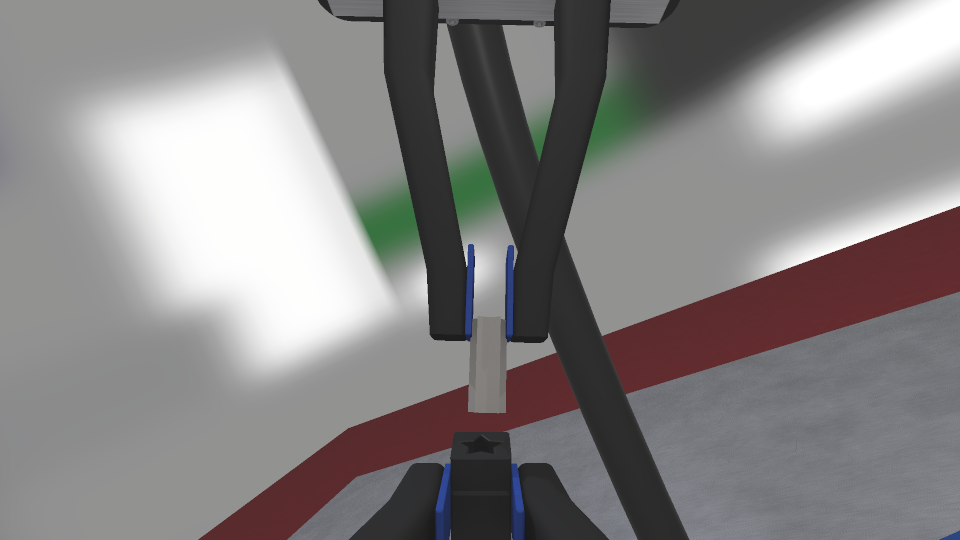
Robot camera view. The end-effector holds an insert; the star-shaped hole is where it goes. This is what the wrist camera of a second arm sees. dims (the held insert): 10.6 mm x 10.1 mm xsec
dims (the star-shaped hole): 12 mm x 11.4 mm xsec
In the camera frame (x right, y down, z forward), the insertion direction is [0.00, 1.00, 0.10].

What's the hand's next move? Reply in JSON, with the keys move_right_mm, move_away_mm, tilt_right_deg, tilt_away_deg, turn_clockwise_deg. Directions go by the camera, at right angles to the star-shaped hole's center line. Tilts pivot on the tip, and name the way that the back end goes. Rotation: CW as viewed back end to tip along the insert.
{"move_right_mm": -1.5, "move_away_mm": -5.0, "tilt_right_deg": -2, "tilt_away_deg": -20, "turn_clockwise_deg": 0}
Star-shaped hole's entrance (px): (481, 444)
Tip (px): (486, 412)
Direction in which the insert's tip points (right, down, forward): [-0.02, 0.97, -0.25]
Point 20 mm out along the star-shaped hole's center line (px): (481, 372)
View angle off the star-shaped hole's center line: 65 degrees
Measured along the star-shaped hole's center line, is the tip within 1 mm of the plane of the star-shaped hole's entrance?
No
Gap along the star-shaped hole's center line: 7 mm
